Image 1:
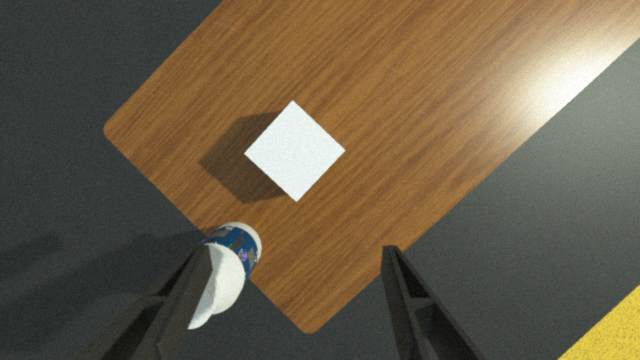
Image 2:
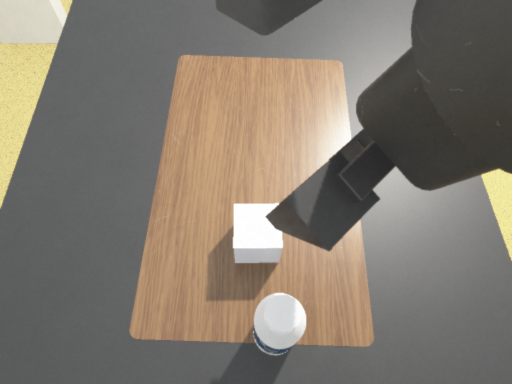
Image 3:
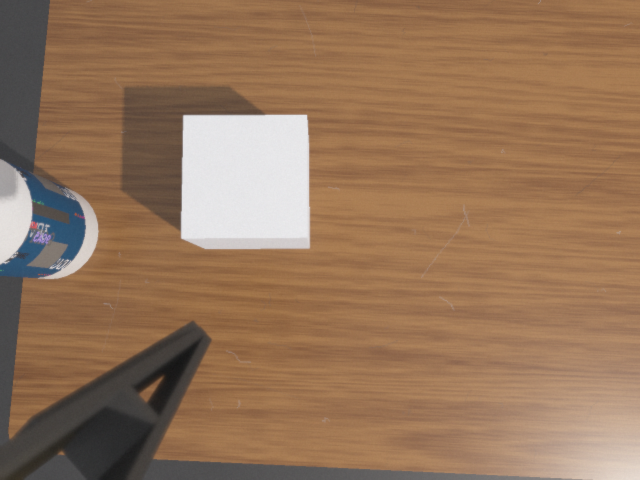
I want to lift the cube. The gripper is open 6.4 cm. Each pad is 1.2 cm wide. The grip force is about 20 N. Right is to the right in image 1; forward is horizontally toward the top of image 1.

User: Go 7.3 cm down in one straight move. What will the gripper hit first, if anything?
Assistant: Nothing
